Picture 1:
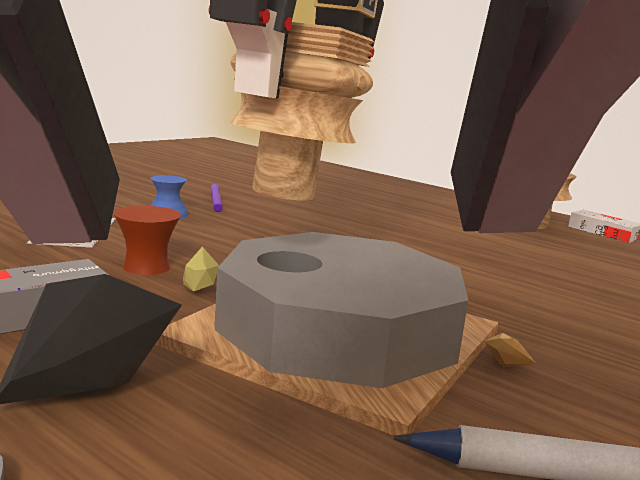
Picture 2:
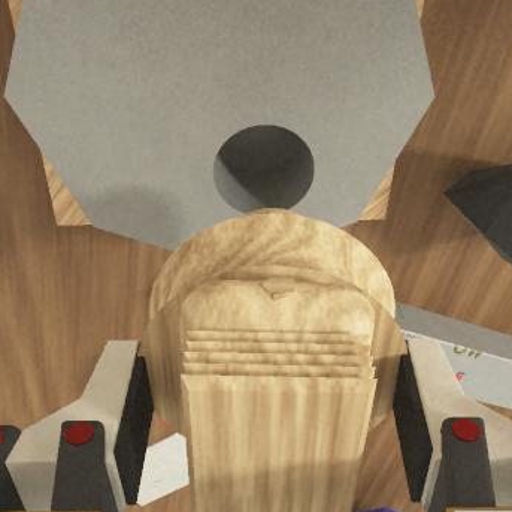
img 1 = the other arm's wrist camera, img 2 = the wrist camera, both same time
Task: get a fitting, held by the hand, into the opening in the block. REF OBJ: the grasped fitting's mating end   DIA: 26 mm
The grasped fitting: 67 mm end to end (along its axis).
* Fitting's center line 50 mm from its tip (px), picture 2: [273, 402]
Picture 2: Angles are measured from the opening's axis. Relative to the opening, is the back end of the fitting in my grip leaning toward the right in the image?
No
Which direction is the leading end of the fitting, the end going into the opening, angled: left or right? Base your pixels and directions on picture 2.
right
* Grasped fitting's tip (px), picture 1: [283, 193]
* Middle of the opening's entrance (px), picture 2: [264, 172]
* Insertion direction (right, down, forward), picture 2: [-0.10, -0.66, 0.75]
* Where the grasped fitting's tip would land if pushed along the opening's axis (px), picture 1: [278, 258]
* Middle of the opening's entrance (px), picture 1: [289, 261]
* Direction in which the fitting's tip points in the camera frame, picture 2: [-0.01, -0.63, 0.77]
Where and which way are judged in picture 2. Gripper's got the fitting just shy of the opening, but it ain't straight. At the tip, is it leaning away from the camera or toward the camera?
Away
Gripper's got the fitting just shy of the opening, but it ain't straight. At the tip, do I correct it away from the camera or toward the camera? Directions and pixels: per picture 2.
Toward
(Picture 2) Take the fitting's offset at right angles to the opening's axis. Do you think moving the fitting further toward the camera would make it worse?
No
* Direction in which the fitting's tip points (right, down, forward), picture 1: [-0.16, 0.96, 0.22]
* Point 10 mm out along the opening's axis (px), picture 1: [291, 238]
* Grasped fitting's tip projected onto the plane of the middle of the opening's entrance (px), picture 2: [263, 192]
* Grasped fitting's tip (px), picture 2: [272, 251]
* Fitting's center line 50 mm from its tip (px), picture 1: [301, 72]
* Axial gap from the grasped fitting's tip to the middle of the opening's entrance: 28.2 mm
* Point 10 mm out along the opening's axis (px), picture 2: [267, 191]
